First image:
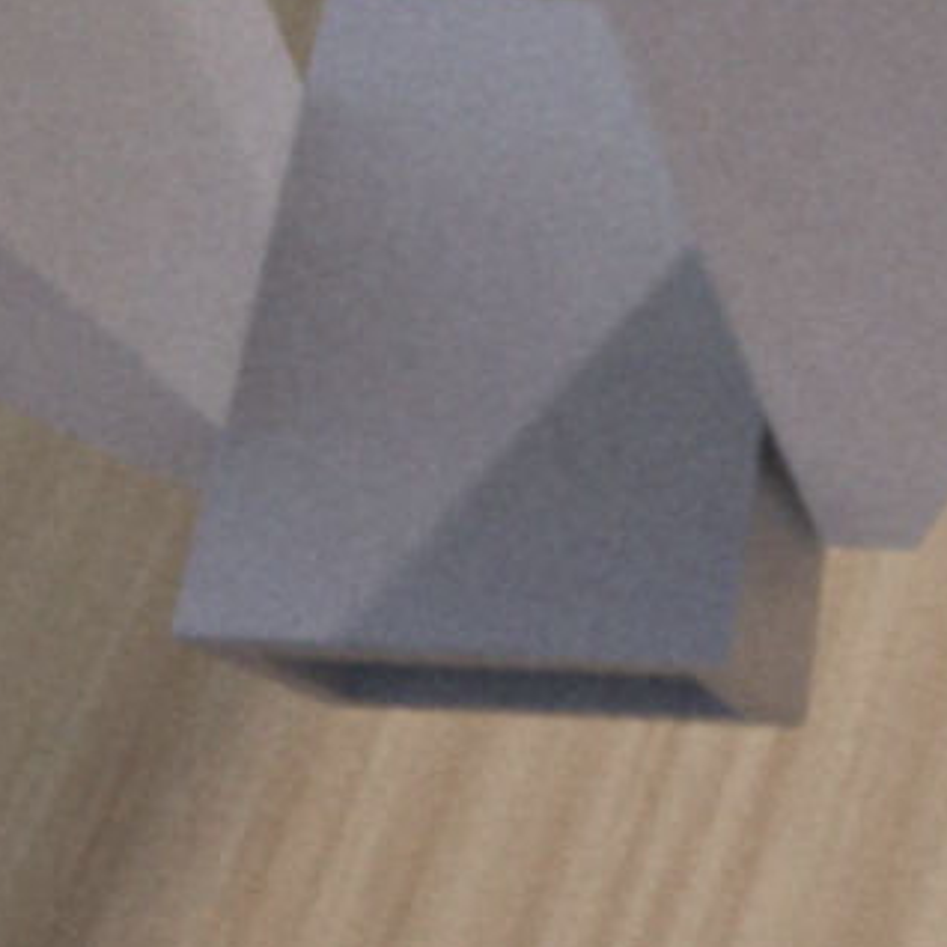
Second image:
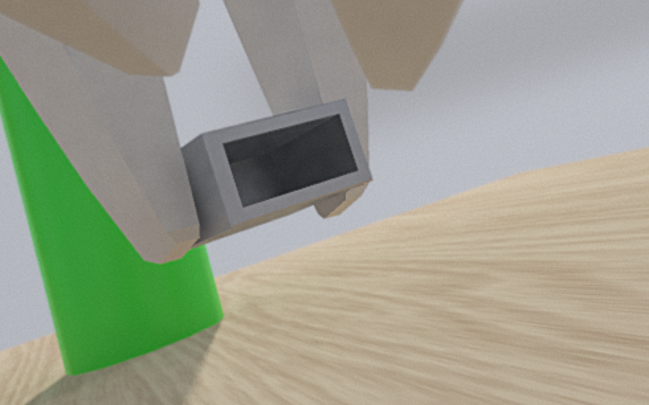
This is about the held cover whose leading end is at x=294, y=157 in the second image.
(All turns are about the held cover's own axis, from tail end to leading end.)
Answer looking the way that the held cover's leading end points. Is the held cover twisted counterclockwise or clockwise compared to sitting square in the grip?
clockwise
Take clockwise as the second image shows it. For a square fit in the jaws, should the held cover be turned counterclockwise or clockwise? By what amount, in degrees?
clockwise, 4.3°
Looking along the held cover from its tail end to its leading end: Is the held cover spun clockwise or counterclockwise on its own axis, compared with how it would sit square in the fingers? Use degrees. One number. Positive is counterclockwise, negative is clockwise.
-4.3
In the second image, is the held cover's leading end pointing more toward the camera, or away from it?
toward
